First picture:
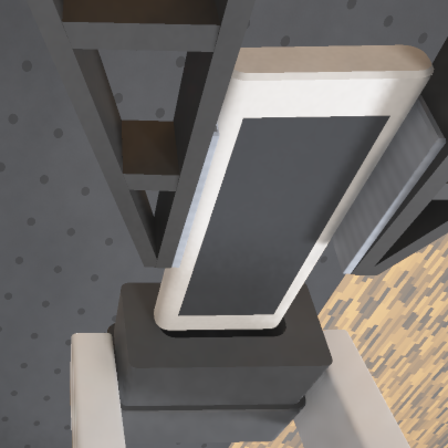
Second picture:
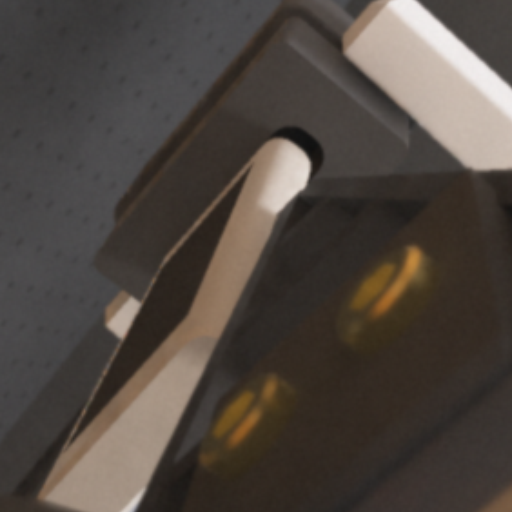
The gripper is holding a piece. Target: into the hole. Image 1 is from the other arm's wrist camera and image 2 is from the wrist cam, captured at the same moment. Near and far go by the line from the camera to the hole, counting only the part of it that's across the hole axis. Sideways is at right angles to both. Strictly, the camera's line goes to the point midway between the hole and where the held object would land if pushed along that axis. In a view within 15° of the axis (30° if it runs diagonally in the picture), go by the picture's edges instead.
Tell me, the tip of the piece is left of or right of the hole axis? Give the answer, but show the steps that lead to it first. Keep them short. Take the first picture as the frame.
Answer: Tip at (215, 317), hole at (222, 322)
Gap along the axis ≈ 0.9 mm
Pushed straight in, it lands at (214, 320)
Its miss has a component of 7.8 px left
Scale that way ≈ 5.3 px/mm
Offset = 7.8 / 5.3 = 1.5 mm
Answer: left
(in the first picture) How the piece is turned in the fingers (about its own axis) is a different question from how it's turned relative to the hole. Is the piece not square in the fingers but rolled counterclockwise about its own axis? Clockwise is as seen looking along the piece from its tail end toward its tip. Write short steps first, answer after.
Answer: Across its tip, its midline runs from (156, 318) to (274, 316)
Square in the fingers, that would run from (156, 315) to (275, 319)
So it's rolled about 4° counterclockwise
Answer: yes
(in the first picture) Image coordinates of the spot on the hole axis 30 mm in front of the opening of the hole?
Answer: (278, 200)
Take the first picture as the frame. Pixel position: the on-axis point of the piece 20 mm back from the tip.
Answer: (247, 243)
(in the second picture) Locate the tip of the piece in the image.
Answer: (235, 216)
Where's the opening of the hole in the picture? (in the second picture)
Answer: (246, 208)
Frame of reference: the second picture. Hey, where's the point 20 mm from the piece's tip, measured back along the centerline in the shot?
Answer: (206, 286)
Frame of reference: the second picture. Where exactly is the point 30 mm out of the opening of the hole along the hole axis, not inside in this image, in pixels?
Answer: (203, 319)
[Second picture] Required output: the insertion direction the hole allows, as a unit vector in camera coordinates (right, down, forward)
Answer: [0.04, -0.34, 0.94]
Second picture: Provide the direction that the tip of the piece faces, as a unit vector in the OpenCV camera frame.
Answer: [0.04, -0.34, 0.94]
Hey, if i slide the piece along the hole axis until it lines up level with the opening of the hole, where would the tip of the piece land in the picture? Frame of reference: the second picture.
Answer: (236, 214)
